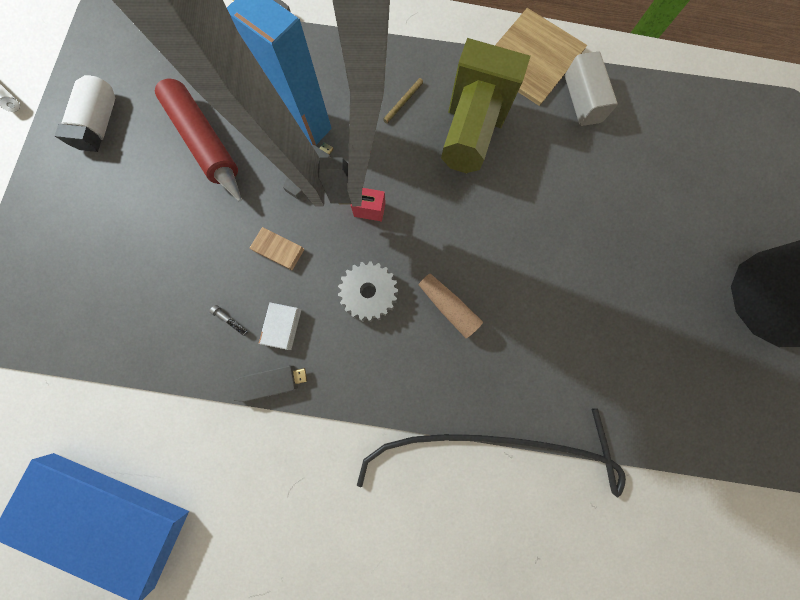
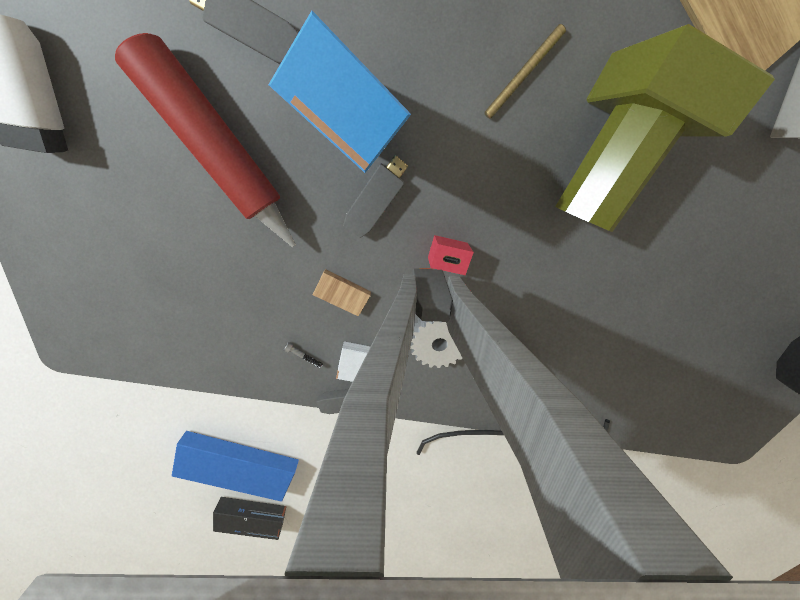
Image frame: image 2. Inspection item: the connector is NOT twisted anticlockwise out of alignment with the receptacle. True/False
False

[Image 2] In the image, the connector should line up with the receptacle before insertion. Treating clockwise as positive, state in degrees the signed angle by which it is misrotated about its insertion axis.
-10°

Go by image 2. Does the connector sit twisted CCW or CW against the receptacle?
It sits twisted 10° CCW.

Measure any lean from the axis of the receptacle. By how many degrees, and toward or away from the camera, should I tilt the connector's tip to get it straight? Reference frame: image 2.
2 degrees, away from the camera.

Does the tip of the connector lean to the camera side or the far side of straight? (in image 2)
It leans to the camera side, by 2°.

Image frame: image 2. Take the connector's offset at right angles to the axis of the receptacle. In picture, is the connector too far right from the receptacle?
No

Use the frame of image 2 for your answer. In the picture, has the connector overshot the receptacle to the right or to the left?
It has overshot to the left.

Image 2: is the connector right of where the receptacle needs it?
no
